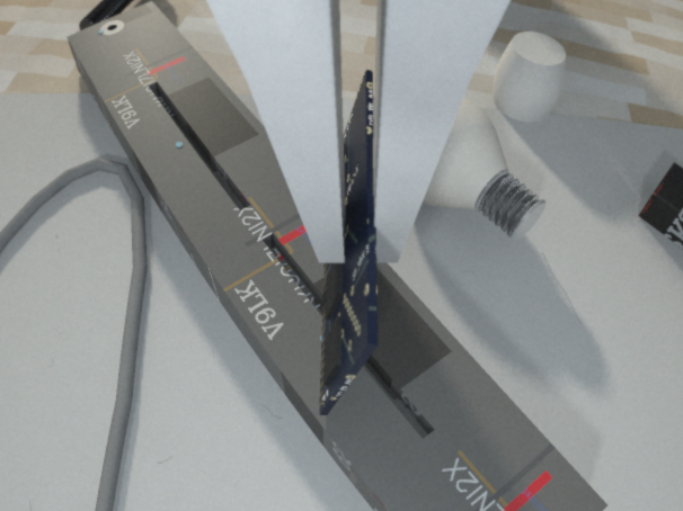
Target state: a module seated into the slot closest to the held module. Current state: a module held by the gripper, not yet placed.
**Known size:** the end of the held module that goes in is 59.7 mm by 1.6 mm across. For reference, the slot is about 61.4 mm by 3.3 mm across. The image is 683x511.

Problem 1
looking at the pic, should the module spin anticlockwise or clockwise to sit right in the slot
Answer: anticlockwise

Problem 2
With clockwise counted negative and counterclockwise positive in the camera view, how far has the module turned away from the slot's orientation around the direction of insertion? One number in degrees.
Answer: -36.9°

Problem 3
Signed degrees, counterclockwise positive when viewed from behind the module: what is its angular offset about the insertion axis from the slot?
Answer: -36.9

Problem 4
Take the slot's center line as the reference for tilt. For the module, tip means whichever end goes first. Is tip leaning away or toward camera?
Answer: away

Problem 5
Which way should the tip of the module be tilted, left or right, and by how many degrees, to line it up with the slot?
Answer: Right, 11.0 degrees

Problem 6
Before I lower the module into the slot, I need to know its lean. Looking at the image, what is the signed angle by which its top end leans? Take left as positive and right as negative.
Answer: -11.0°

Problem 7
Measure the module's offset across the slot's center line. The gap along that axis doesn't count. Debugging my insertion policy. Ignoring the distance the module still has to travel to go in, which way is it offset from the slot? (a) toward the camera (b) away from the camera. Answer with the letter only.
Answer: b

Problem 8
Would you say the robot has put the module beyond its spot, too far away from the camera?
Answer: Yes

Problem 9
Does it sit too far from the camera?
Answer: Yes.

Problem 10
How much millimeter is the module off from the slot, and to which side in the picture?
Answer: 3 mm to the left

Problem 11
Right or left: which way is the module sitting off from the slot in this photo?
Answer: left

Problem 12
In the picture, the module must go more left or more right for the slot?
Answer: More right
